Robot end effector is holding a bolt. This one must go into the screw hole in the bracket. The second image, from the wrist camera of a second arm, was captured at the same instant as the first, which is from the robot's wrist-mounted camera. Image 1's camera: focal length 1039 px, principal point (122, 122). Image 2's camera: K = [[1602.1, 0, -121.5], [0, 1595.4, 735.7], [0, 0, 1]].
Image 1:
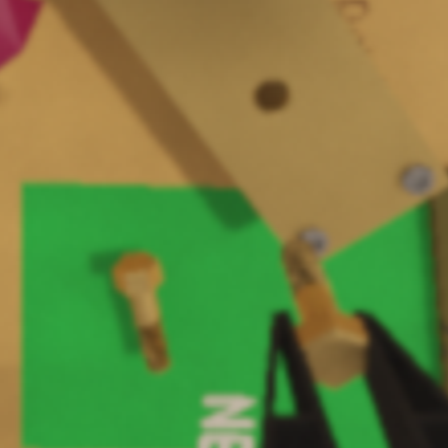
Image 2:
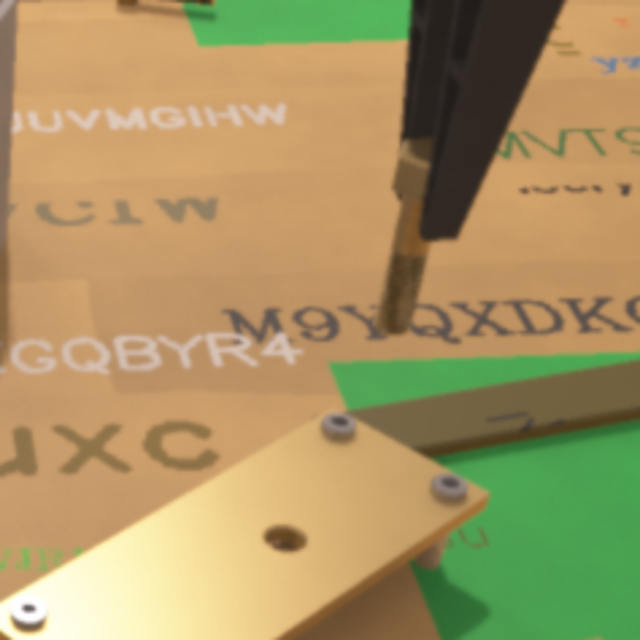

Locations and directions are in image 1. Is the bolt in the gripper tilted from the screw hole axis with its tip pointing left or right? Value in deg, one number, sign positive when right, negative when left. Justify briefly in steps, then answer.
Tip at (297, 251)
20 mm back along its center line: (321, 321)
If it were straight, that would be at (318, 321)
The difference has a component of 3.5 px right
At about 6.72 px/mm, that's 3.5 / 6.72 = 0.5 mm
Its rear end leans asin(0.5 / 20) = 1° that way, so its tip points left
Answer: -1
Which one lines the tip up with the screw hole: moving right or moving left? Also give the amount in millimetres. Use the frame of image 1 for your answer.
Right, 4.3 mm
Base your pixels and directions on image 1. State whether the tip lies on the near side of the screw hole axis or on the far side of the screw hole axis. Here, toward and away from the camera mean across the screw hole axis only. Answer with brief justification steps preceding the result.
Image 1: tip at (297, 251), screw hole at (271, 97)
Image 2: tip at (391, 327), screw hole at (285, 538)
Let g be the gap along the axis, d the offset away from image 1's camera, and s the offset to the right in image 1
s ≈ -4.3 mm
In image 1 it looks 25.8 mm out along the axis: 0.41 g + 0.91 d + 0.02 s = 25.8
In image 2 it looks 36.1 mm out along the axis: 0.79 g + 0.41 d + 0.47 s = 36.1
Solving: g = 43.7 mm, d = 8.8 mm
Answer: Far side
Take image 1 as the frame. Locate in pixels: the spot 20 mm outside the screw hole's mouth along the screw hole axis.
(286, 139)
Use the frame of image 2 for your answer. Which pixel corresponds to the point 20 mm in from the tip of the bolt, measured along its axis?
(419, 211)
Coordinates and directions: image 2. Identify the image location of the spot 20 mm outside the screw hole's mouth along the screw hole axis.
(304, 448)
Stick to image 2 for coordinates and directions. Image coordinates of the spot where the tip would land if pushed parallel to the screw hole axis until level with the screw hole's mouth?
(339, 539)
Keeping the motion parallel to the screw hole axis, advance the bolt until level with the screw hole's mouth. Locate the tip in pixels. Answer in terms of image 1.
(263, 140)
